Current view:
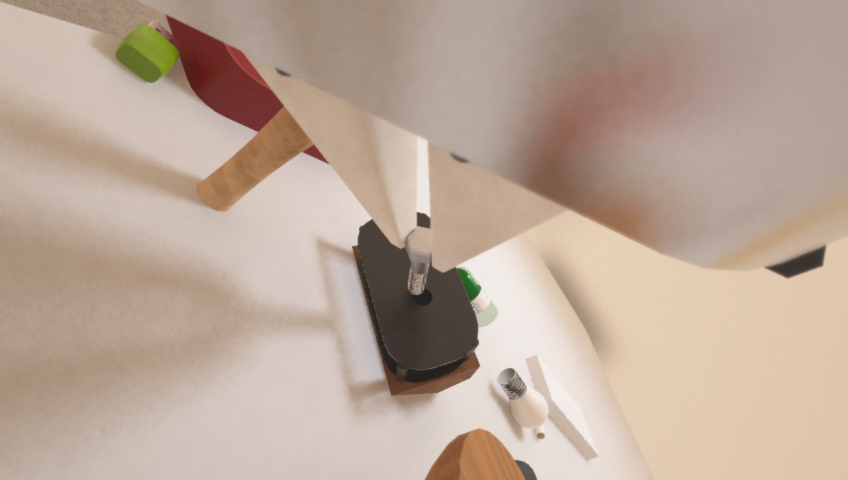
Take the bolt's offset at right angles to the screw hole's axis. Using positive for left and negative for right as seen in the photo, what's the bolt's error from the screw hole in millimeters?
+4.1 mm
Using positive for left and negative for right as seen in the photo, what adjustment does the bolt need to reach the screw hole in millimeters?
-4.1 mm
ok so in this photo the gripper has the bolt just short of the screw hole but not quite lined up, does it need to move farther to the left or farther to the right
farther to the right
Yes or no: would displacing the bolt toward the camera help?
Yes
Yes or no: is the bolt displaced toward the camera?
No
